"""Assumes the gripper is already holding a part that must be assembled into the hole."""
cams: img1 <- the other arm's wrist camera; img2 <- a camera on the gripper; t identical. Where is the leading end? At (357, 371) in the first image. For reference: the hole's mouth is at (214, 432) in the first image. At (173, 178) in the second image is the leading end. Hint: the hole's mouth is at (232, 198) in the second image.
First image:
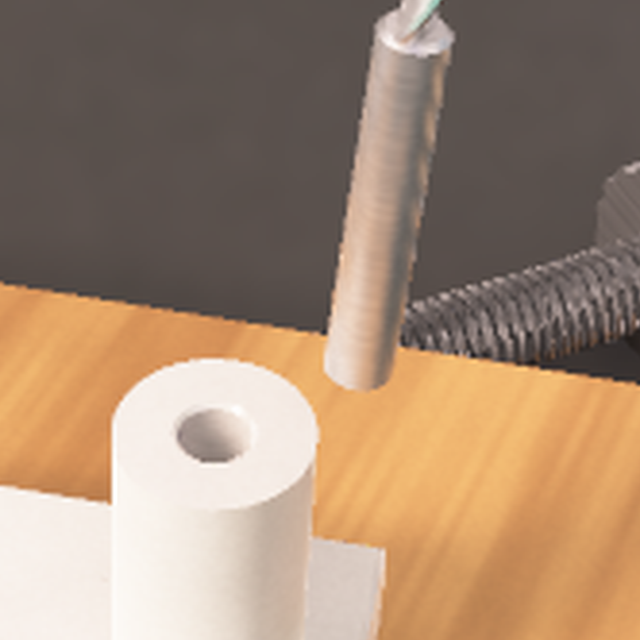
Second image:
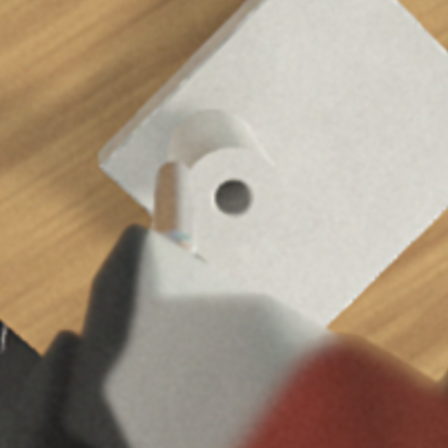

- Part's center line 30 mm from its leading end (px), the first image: (406, 79)
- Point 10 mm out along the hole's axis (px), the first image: (217, 346)
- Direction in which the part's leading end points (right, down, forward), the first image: [-0.14, 0.81, 0.57]
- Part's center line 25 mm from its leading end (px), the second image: (173, 228)
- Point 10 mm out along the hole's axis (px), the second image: (240, 217)
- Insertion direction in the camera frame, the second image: [-0.08, -0.18, 0.98]
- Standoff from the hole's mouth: 6.4 mm
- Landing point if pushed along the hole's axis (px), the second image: (170, 167)
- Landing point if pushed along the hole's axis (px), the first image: (353, 425)
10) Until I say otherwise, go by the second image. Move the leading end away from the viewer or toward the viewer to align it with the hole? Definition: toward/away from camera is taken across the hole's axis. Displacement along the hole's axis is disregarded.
Away
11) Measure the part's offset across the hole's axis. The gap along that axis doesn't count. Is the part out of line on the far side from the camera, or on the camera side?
On the camera side, 8.6 mm.
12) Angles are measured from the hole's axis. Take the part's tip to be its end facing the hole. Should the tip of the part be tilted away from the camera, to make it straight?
No
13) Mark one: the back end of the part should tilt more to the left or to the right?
right
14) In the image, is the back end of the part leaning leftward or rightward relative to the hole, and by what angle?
Leftward, 4°
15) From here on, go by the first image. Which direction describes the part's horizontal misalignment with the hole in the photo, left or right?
Right
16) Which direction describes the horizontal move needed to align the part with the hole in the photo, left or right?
Left
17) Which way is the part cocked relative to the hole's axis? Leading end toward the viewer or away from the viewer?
Toward
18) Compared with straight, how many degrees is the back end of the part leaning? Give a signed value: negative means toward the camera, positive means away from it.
+3°
